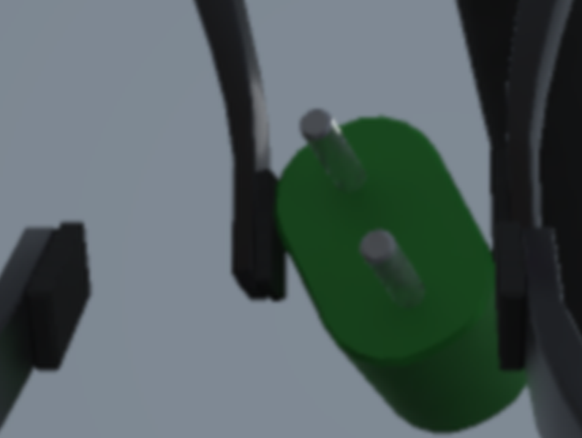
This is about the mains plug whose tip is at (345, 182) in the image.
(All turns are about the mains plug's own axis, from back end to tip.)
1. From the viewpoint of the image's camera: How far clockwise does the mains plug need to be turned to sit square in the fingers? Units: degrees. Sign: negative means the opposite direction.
25
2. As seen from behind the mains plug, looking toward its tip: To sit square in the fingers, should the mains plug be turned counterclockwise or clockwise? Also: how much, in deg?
25 degrees counterclockwise
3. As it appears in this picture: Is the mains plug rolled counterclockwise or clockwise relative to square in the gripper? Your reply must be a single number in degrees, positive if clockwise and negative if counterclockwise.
-25
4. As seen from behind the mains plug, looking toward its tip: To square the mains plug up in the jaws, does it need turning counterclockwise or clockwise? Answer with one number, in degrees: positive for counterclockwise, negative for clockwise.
25
